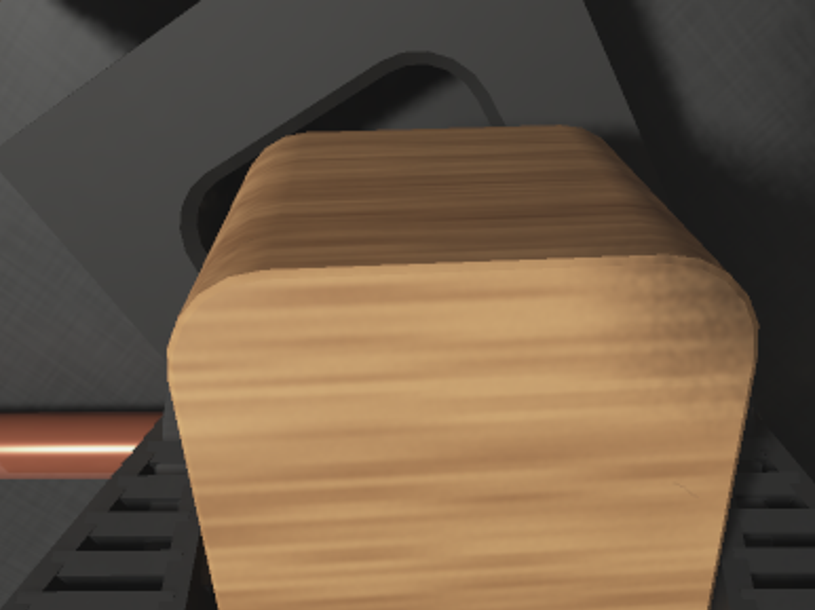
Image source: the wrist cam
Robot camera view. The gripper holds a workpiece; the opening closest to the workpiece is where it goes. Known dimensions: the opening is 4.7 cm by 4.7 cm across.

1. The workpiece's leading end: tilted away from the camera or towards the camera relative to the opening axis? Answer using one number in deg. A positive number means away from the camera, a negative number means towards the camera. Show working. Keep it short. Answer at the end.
If it were straight, the workpiece would be seen about 27° from end-on
It's seen about 22° from end-on
Its back end leans 27 - 22 = 5° towards the camera, so its leading end points away from the camera
So: 5
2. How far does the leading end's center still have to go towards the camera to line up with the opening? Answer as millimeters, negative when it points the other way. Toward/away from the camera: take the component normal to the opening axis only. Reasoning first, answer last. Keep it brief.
Leading end at [440, 316], opening at [389, 272]
Gap along the axis ≈ 22.7 mm
Pushed straight in, it lands at [445, 247]
Its miss has a component of 34.1 px towards the camera
Scale that way ≈ 6.28 px/mm
Offset = 34.1 / 6.28 = 5.4 mm
So: -5.4
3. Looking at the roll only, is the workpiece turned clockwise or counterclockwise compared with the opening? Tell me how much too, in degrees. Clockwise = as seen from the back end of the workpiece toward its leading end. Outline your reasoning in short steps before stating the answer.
Across its leading end, its midline runs from [265, 323] to [610, 308]
Matched to the opening, that would run from [297, 398] to [595, 226]
So it's rolled about 29° clockwise
So: Clockwise, 29°
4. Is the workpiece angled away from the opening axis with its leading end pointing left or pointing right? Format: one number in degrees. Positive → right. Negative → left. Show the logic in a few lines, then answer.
Leading end at [440, 316]
30 mm back along its center line: [456, 428]
If it were straight, that would be at [430, 448]
The difference has a component of 22.9 px right
At about 9.72 px/mm, that's 22.9 / 9.72 = 2.4 mm
Its back end leans asin(2.4 / 30) = 5° that way, so its leading end points left
So: -5
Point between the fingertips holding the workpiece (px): [458, 384]
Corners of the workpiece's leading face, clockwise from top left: [238, 138], [625, 126], [598, 455], [287, 471]
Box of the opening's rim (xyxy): [168, 40, 594, 445]
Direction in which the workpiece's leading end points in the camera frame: [-0.08, -0.56, 0.82]
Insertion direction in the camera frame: [0.01, -0.62, 0.78]
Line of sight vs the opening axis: 24°
